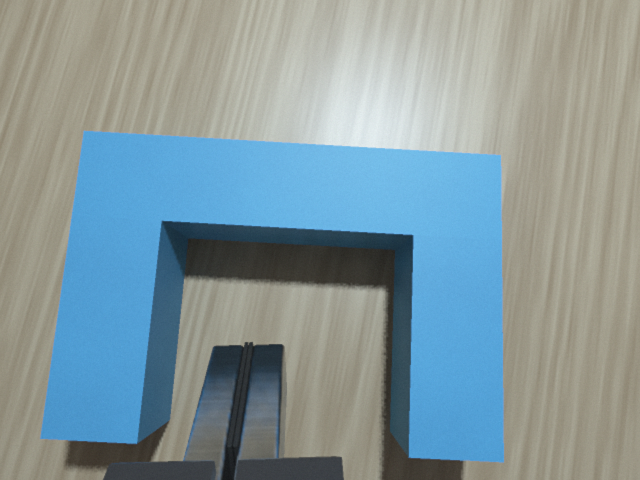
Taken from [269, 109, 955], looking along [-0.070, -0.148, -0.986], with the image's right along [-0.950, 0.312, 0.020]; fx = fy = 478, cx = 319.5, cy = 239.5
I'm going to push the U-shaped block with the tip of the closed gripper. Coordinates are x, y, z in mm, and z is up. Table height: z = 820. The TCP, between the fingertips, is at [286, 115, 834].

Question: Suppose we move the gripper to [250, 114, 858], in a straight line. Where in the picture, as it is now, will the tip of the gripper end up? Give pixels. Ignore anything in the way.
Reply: [407, 313]

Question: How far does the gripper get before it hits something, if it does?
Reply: All the way
